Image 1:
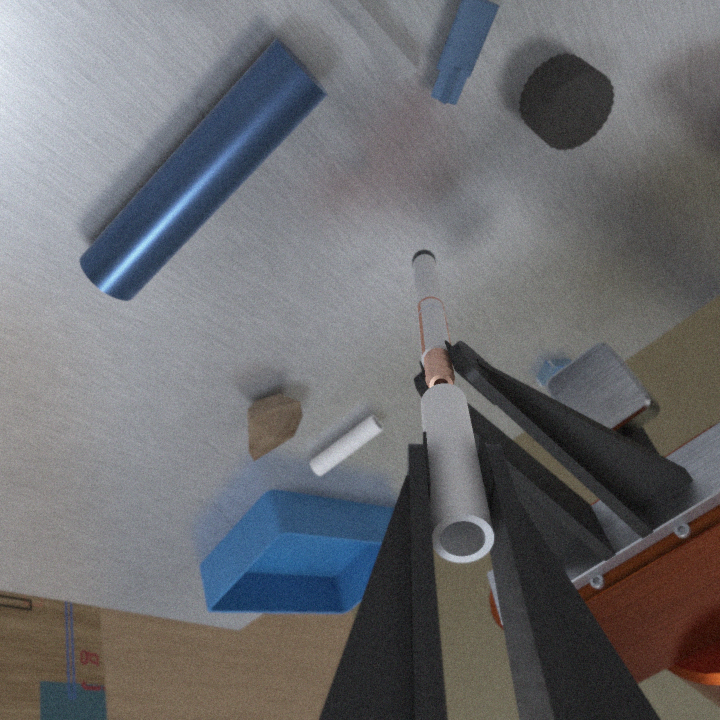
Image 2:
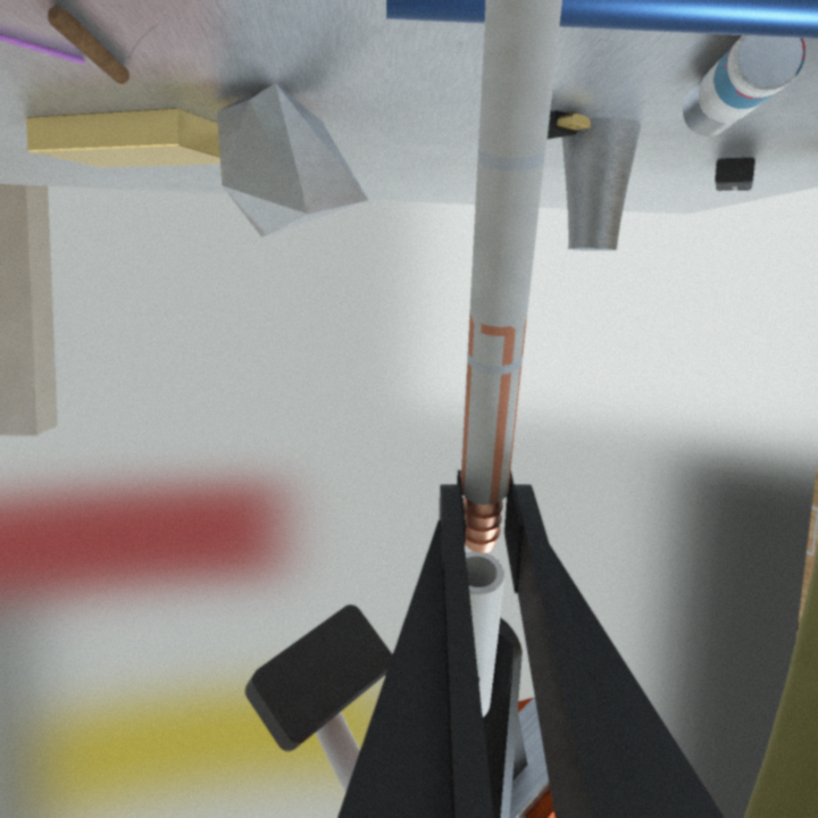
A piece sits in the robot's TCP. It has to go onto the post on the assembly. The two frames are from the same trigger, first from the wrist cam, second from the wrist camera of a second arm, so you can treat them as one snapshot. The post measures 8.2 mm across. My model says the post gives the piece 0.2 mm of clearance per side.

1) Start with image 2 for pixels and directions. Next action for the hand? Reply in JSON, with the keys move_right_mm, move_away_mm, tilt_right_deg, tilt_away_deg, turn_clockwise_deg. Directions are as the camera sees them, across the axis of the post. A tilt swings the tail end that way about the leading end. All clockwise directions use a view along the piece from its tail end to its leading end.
{"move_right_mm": 0.0, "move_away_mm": 0.0, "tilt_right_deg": 0, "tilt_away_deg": 0, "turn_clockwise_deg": 0}
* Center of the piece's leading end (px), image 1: (443, 402)
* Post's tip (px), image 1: (441, 384)
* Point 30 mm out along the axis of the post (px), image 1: (449, 446)
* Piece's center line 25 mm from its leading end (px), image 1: (451, 458)
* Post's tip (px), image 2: (479, 541)
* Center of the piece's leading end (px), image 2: (477, 571)
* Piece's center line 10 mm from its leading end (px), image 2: (475, 600)
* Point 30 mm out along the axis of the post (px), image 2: (472, 628)
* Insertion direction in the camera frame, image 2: [0.00, -0.79, -0.62]
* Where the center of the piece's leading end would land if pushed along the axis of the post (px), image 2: (479, 541)
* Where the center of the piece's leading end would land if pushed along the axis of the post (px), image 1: (441, 384)
